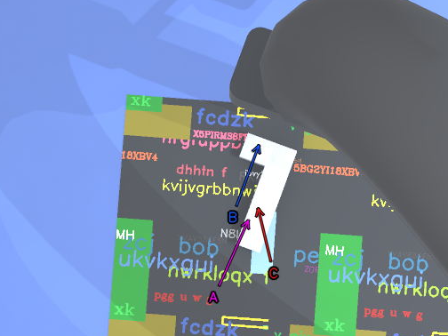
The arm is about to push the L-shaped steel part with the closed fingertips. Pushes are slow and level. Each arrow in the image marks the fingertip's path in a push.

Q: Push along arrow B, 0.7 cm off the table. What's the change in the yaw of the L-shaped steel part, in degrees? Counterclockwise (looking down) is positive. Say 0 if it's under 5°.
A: -9
